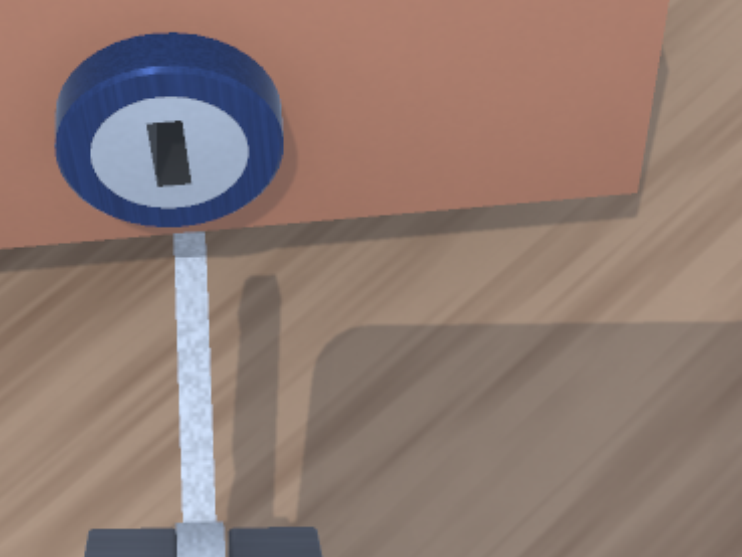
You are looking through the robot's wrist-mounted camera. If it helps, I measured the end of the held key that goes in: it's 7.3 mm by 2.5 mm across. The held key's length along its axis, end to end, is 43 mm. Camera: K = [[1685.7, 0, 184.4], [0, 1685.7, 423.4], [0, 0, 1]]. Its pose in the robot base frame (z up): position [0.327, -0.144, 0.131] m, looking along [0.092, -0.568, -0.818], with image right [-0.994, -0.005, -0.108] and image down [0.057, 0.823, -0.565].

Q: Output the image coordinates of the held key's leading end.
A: (189, 237)
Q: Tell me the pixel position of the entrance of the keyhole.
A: (169, 154)
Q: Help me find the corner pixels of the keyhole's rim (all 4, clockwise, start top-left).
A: (146, 123), (182, 120), (191, 183), (157, 186)
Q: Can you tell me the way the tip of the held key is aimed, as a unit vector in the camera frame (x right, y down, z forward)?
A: [-0.03, -0.97, 0.23]
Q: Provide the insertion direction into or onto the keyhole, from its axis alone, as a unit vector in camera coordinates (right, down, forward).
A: [-0.02, -0.82, 0.57]
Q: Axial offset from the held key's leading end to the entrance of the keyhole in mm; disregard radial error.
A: 7.4 mm
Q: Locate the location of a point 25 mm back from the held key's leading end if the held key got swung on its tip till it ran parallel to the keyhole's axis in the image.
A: (196, 493)
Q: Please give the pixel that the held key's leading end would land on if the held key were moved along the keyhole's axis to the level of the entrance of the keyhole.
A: (187, 171)
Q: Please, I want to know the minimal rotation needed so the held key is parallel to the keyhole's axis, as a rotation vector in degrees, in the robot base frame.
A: [21, 1, 2]
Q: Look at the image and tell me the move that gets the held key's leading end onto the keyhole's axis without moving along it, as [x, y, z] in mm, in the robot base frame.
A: [1.3, 0.0, 2.2]
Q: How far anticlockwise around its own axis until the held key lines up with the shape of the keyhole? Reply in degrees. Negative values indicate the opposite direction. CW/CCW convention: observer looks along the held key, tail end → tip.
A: +5
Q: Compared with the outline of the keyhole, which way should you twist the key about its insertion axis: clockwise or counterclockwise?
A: Twist it counterclockwise.
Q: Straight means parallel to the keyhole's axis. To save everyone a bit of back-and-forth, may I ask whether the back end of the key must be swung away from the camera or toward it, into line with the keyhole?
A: Toward
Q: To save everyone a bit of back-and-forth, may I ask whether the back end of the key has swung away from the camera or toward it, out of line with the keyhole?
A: Away
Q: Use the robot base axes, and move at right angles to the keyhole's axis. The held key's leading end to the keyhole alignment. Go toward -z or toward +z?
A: +z
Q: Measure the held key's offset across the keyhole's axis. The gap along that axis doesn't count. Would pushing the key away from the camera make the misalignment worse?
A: Yes
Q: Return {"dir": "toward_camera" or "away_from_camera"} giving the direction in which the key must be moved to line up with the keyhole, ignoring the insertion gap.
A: {"dir": "toward_camera"}
